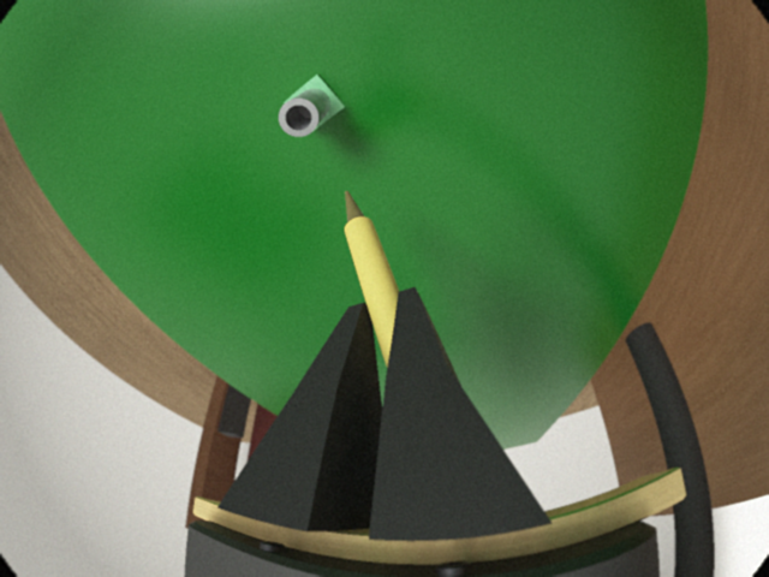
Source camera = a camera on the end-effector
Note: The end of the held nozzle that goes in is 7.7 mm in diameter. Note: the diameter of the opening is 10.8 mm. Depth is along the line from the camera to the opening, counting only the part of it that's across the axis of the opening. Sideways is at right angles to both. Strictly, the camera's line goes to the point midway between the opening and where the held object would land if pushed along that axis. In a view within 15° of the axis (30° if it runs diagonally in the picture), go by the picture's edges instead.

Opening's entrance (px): (298,117)
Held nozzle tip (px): (346,192)
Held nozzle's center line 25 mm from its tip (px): (361,234)
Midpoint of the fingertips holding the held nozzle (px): (384,300)
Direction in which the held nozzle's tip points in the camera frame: [-0.29, -0.82, 0.50]
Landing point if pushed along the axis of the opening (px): (348,186)
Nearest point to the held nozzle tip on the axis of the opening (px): (294,121)
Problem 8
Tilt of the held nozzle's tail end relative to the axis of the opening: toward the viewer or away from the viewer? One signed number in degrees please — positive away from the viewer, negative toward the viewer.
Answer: 1
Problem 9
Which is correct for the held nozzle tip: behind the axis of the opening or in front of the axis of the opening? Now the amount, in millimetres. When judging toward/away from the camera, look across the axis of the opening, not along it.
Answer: 19 mm behind
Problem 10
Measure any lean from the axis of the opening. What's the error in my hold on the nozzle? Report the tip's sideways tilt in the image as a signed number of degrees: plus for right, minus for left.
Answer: -20°
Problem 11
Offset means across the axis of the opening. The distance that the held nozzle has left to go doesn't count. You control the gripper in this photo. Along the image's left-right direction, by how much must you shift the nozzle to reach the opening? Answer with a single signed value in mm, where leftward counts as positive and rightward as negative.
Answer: +32 mm
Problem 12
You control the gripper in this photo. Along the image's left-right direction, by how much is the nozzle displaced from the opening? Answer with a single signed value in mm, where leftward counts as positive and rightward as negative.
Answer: -32 mm
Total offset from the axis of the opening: 37 mm
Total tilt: 21°
